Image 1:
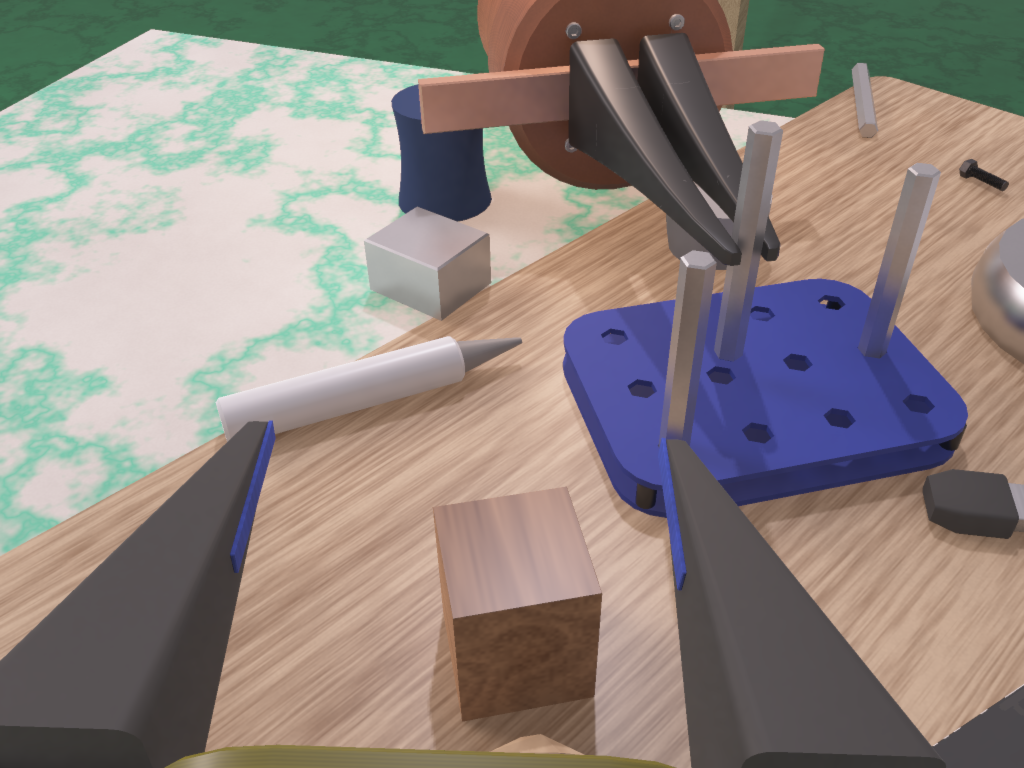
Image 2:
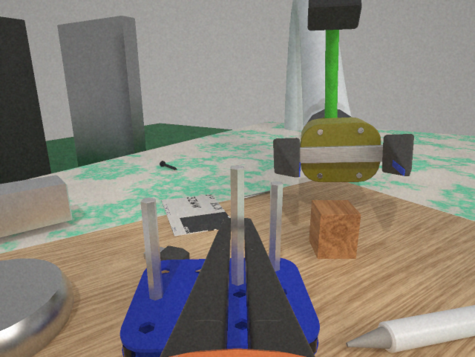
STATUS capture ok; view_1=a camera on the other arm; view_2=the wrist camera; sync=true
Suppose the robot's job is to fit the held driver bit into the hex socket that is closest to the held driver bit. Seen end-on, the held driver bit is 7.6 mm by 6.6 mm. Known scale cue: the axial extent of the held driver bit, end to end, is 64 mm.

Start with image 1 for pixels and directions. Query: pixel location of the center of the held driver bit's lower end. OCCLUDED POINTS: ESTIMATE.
[728, 354]
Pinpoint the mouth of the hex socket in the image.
[721, 375]
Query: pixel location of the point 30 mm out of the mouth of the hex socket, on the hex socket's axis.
[736, 282]
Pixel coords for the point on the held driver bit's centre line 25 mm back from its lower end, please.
[741, 274]
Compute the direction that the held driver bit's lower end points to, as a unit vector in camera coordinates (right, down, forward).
[0.01, 0.76, 0.65]
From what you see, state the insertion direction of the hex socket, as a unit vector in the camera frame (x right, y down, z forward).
[0.01, 0.76, 0.65]
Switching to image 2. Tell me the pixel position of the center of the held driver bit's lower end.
[237, 282]
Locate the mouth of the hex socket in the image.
[239, 293]
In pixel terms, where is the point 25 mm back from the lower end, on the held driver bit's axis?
[237, 240]
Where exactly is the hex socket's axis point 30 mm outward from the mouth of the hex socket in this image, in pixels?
[239, 243]
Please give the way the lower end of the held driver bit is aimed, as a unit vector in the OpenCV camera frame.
[0.00, 0.96, 0.29]
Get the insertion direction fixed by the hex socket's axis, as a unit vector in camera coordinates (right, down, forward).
[0.00, 0.96, 0.29]
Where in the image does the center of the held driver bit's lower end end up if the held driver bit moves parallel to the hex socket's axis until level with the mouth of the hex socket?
[237, 293]
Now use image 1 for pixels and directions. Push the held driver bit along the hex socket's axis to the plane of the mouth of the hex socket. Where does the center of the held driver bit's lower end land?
[724, 374]
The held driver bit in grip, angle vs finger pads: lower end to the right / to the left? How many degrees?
0 degrees
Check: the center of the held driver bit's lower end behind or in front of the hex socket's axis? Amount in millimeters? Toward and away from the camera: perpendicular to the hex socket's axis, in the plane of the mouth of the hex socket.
behind, 0.6 mm
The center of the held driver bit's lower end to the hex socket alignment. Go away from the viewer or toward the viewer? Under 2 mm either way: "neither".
neither
